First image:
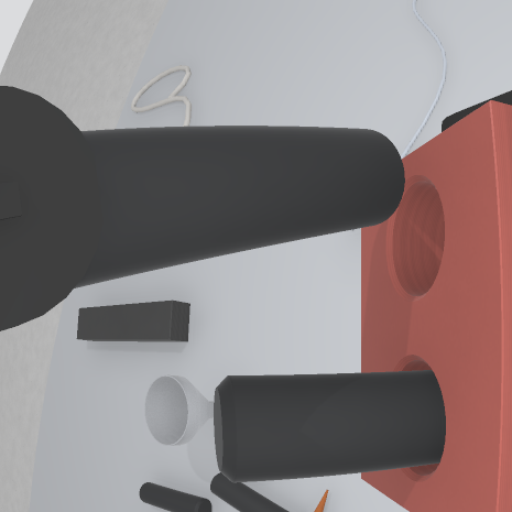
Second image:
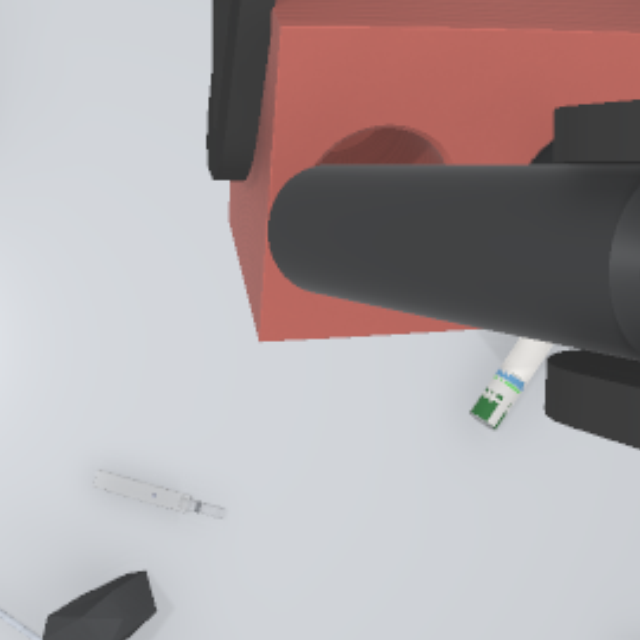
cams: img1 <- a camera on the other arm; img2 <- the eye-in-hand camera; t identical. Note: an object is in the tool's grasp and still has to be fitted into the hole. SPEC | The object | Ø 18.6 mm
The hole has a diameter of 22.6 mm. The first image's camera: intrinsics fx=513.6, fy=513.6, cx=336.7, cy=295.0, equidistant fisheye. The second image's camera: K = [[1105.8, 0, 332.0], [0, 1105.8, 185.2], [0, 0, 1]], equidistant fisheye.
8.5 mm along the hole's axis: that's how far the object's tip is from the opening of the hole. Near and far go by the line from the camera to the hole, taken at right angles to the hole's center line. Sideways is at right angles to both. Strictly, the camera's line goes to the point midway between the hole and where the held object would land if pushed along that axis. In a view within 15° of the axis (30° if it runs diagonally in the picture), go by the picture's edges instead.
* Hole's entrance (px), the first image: (412, 238)
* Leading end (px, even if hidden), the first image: (370, 177)
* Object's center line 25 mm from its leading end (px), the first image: (272, 185)
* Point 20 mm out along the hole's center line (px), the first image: (312, 231)
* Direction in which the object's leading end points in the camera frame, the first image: [0.66, -0.22, 0.72]
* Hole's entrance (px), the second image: (380, 196)
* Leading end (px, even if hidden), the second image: (319, 228)
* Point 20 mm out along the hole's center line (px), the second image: (415, 267)
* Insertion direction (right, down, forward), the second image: [-0.21, -0.48, 0.85]
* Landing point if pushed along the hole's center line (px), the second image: (308, 199)
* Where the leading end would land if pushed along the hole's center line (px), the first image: (410, 182)

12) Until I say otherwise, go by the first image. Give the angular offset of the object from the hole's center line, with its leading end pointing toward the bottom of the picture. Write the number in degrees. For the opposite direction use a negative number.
-8

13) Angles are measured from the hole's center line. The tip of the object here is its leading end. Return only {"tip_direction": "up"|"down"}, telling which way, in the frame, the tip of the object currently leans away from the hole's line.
{"tip_direction": "up"}

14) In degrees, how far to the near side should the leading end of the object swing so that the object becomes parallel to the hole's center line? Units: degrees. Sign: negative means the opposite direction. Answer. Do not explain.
30

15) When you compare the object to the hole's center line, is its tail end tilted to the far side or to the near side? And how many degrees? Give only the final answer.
30° to the near side

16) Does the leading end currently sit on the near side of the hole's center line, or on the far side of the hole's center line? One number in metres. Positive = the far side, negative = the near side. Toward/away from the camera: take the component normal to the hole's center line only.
0.003

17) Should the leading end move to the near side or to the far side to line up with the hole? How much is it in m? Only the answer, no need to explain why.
0.003 m to the near side

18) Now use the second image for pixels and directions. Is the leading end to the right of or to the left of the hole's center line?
Left

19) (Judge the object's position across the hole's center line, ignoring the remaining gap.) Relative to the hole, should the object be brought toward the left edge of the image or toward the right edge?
It should be brought toward the right edge.
